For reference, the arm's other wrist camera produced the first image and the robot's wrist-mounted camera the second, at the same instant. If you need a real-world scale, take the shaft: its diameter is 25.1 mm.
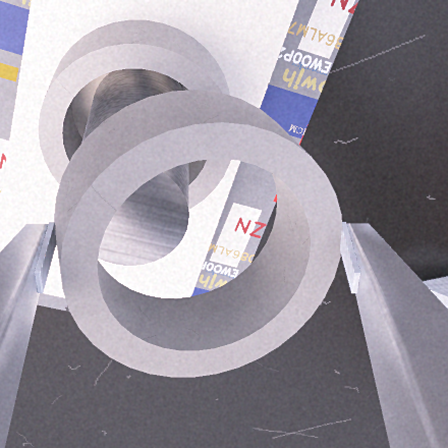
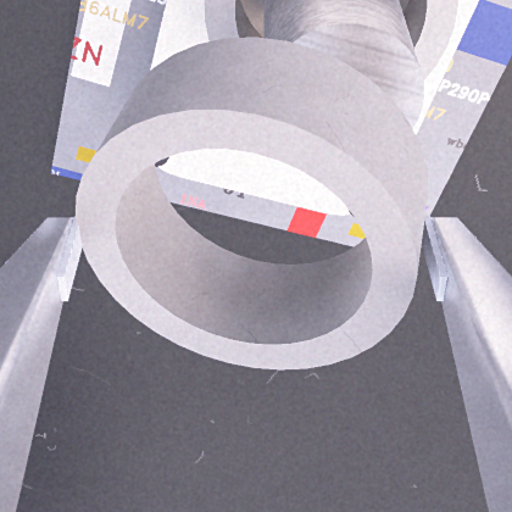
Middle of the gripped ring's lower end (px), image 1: (184, 215)
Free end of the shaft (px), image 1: (127, 216)
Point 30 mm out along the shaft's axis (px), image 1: (116, 311)
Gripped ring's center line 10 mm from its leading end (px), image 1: (196, 240)
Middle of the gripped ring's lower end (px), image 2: (268, 177)
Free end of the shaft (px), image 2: (343, 99)
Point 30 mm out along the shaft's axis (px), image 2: (359, 210)
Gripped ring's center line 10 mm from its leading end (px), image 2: (253, 220)
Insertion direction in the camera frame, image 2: [0.01, -0.61, 0.80]
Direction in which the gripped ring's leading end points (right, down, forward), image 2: [0.23, -0.67, 0.71]
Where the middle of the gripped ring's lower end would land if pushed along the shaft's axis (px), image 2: (268, 139)
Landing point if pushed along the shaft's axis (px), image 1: (184, 184)
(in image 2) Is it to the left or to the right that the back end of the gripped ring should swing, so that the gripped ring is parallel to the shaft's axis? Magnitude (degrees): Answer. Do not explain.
13° right
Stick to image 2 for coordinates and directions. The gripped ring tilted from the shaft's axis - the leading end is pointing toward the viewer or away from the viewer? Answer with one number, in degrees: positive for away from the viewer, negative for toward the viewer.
-5
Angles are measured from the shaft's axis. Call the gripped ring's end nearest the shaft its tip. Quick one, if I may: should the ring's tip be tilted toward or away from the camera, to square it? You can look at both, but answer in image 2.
Away
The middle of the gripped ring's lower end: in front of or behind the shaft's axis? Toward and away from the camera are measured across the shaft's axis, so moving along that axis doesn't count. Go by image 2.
Behind
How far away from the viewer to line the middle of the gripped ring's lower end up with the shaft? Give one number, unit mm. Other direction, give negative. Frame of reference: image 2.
-6.1
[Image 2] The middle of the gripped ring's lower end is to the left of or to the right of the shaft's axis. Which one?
Left
